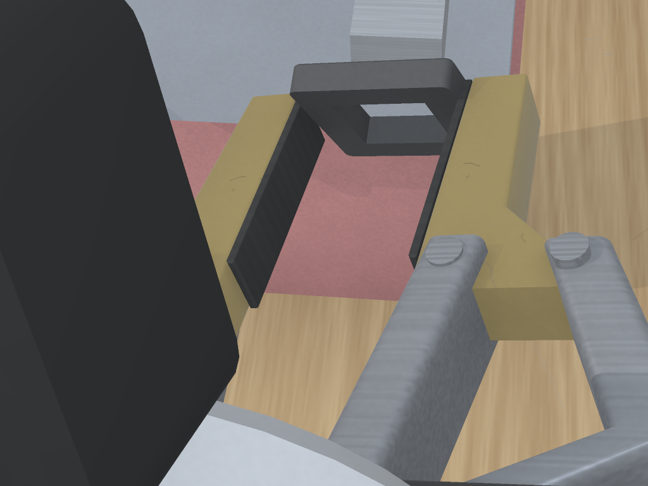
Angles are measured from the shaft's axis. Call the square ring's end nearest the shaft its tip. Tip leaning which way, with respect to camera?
Toward the camera.

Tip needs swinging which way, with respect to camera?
Away from the camera.

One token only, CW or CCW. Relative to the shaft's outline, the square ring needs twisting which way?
CW

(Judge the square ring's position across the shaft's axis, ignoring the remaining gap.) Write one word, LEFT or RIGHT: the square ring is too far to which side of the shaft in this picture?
RIGHT
